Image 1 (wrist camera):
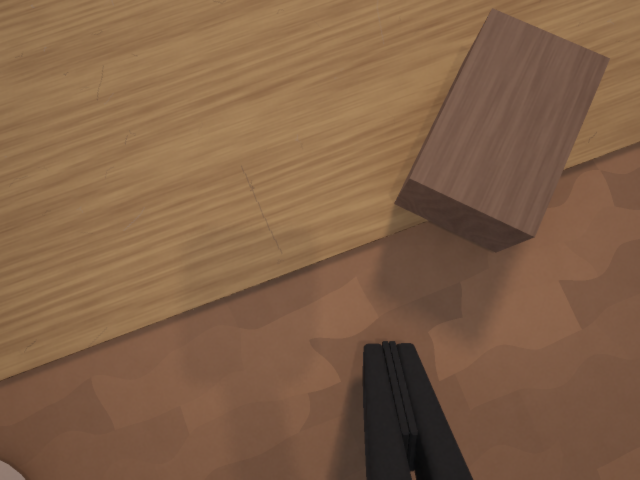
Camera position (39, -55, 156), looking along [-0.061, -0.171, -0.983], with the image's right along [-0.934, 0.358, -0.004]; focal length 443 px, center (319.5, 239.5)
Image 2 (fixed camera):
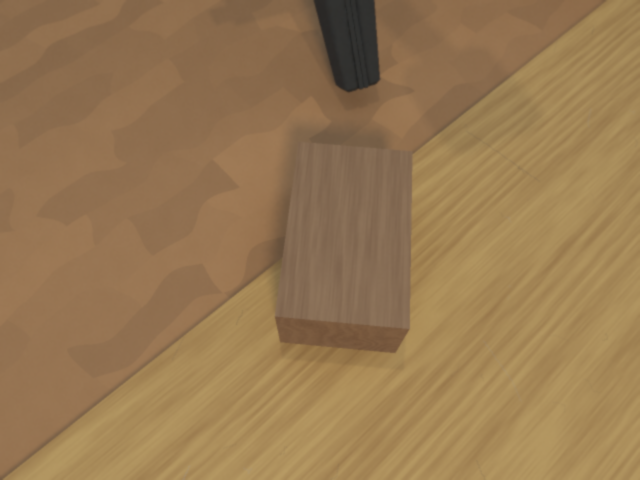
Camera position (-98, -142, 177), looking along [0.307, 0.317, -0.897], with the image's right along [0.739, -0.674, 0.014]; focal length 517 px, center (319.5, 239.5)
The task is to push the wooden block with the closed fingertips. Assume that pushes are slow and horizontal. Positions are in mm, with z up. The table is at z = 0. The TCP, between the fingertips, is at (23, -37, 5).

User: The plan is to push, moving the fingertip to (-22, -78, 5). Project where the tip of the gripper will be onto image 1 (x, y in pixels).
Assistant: (461, 196)

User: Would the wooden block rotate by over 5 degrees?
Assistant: No

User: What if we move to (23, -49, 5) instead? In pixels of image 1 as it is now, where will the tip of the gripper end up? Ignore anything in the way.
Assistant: (373, 322)

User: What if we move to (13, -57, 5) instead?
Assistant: (392, 288)
